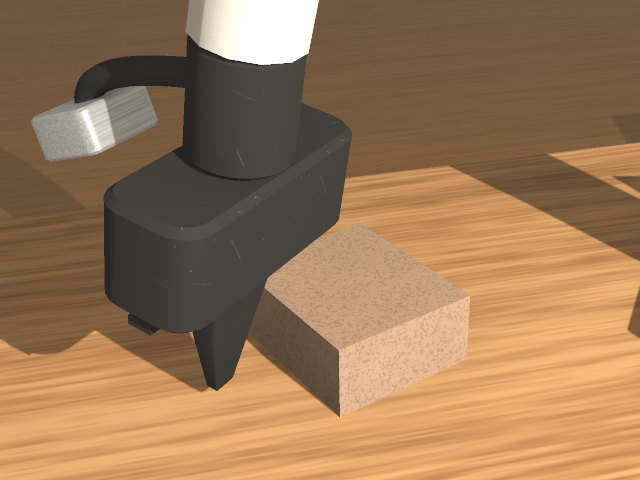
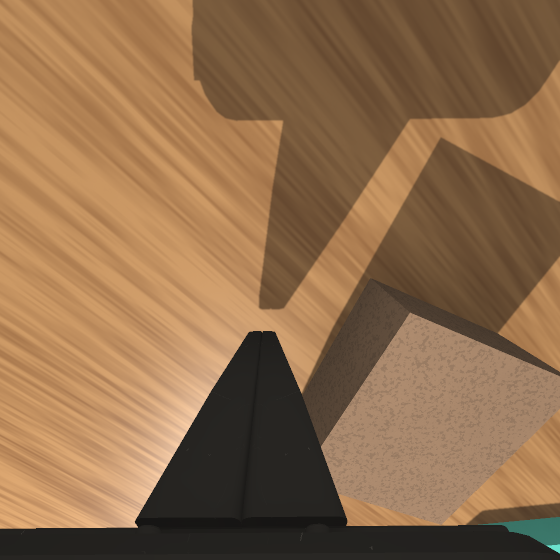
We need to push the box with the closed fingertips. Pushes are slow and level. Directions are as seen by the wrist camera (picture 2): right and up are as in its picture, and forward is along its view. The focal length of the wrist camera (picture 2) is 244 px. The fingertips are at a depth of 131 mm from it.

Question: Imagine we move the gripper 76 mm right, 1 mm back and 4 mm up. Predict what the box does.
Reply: It slides, and turns clockwise by about 35° (seen from above).
